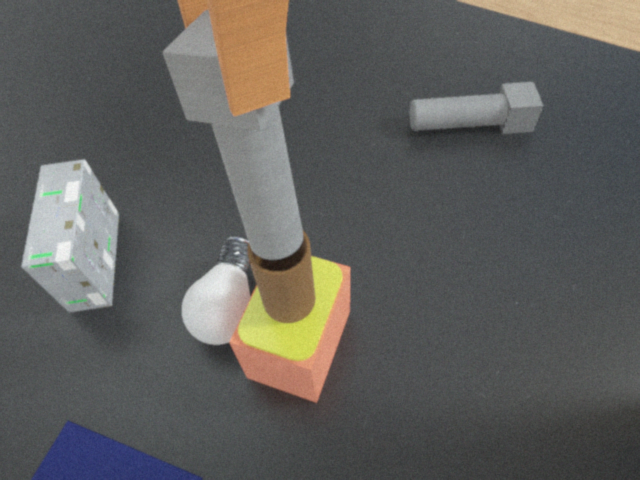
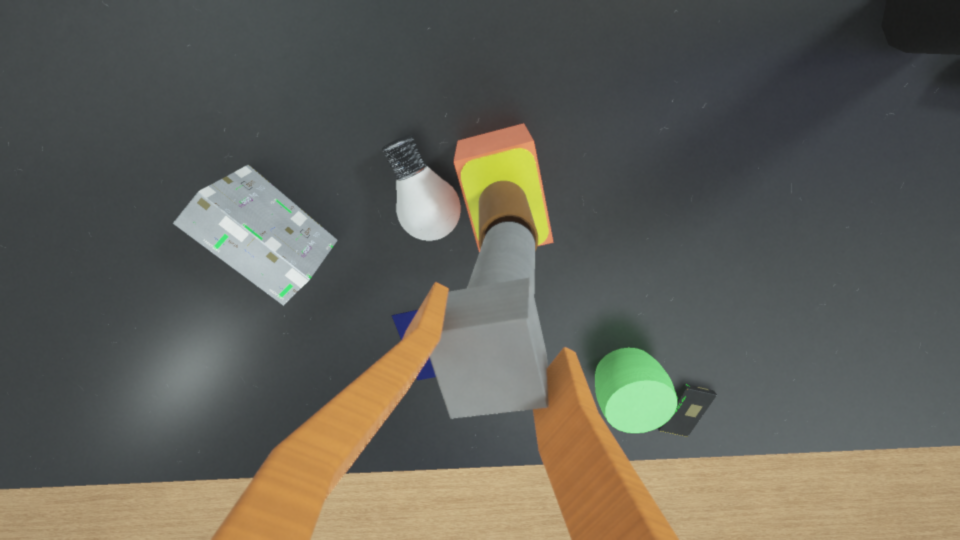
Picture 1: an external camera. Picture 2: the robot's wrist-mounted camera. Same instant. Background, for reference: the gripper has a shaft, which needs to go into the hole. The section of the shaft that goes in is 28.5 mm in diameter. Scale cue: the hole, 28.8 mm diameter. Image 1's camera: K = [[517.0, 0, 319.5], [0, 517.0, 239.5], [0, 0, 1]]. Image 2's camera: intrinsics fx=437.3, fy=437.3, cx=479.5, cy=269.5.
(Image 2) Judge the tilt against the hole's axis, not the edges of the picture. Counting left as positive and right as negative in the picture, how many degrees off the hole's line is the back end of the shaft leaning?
6°
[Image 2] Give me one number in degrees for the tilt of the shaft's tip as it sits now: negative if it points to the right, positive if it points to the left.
-6°
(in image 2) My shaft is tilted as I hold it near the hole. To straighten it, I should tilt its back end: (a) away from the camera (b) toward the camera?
a
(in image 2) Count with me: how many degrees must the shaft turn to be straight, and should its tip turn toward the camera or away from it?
6 degrees, toward the camera.
